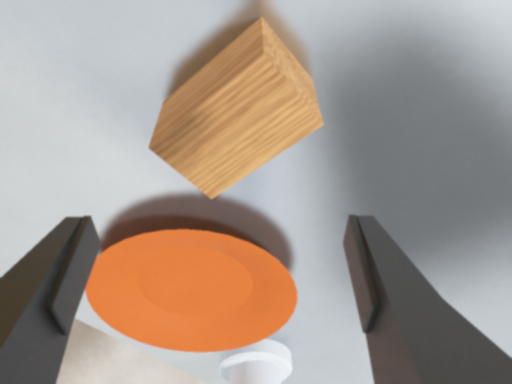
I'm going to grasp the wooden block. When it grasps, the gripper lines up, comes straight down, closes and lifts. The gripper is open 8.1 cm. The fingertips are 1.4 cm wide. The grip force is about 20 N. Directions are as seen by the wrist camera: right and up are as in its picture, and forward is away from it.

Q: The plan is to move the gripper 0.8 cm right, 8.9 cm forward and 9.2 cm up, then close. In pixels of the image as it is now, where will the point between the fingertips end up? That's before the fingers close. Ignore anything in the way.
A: [249, 44]

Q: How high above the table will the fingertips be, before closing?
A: 2.9 cm

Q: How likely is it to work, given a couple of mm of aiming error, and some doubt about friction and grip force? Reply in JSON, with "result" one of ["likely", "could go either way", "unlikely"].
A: {"result": "unlikely"}

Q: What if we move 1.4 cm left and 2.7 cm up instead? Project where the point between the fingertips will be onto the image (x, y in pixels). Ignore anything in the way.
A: [177, 146]

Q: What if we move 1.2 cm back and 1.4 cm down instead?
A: [218, 279]
